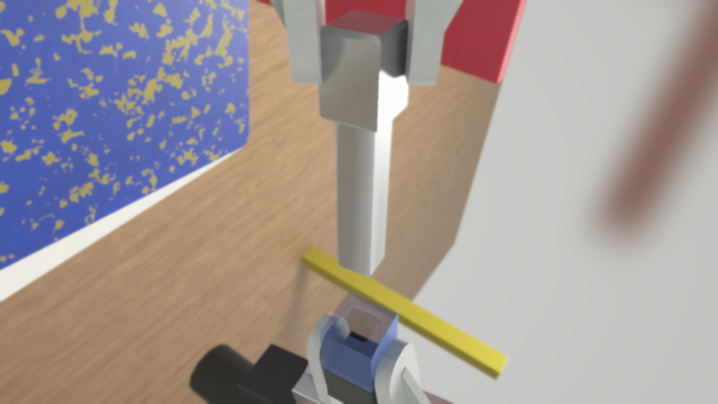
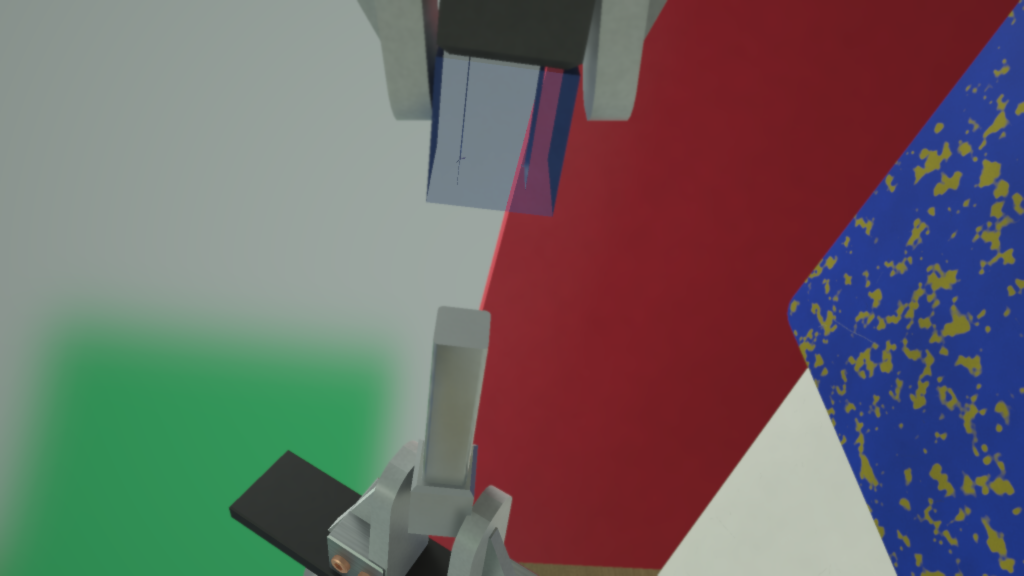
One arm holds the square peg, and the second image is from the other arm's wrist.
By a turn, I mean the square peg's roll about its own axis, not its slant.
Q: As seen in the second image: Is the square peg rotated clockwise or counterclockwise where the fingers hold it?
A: Counterclockwise
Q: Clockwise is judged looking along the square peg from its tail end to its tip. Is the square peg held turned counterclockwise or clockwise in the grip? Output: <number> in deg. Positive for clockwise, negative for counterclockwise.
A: +28
